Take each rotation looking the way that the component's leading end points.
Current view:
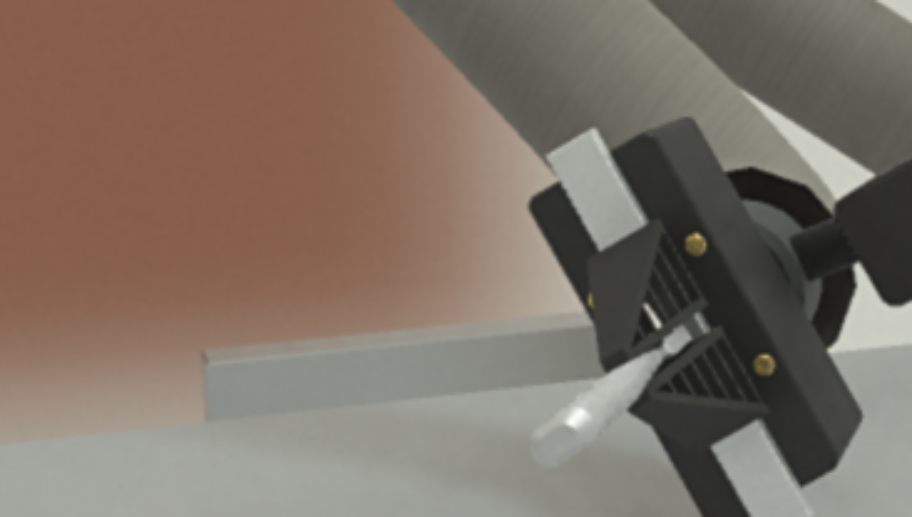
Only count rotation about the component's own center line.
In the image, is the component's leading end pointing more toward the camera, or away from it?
Toward

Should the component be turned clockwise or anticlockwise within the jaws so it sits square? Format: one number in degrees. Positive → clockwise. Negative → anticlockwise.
-5

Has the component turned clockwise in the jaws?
Yes
